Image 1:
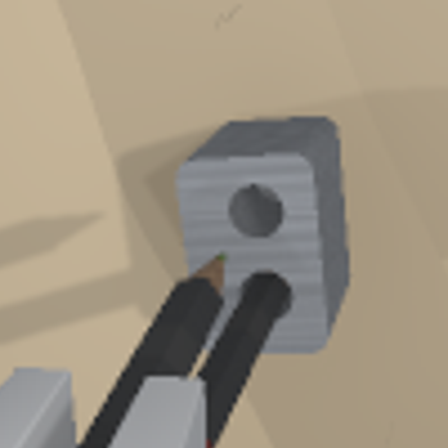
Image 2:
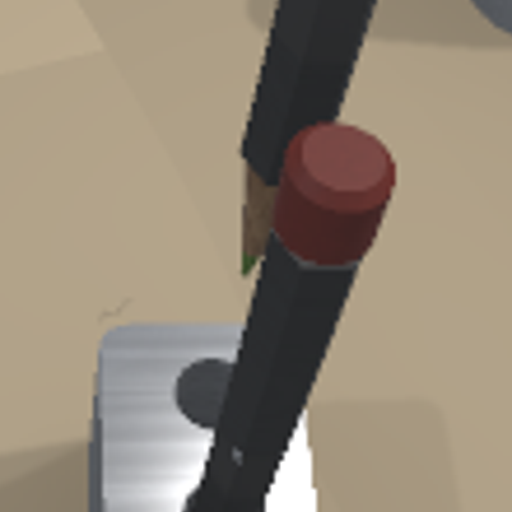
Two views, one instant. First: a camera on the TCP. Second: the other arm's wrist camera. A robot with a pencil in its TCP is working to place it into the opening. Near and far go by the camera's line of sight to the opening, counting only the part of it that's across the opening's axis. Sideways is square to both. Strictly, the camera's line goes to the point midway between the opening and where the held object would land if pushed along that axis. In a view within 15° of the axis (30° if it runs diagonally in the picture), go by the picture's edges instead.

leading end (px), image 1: (223, 254)
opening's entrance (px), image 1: (256, 211)
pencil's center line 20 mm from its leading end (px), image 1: (195, 304)
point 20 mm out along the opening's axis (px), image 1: (229, 250)
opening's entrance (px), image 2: (214, 394)
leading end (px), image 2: (244, 274)
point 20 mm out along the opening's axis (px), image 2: (238, 303)
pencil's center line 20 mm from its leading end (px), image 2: (283, 150)
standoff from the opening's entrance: 24 mm
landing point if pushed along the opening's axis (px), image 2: (215, 388)
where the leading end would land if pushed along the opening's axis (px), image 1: (256, 207)
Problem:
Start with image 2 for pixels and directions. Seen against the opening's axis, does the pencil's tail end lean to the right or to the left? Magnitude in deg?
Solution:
2° right
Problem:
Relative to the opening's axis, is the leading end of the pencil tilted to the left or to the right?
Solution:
left
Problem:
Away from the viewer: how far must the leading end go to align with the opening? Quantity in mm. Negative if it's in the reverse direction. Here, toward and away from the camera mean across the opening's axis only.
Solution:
-1
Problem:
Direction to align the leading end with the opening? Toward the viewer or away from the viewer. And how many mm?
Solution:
1 mm toward
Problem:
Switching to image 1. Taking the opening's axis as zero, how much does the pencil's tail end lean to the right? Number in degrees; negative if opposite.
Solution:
3
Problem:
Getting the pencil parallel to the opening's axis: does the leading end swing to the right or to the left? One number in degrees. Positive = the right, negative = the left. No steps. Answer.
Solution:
3
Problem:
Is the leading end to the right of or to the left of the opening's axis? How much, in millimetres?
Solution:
0 mm
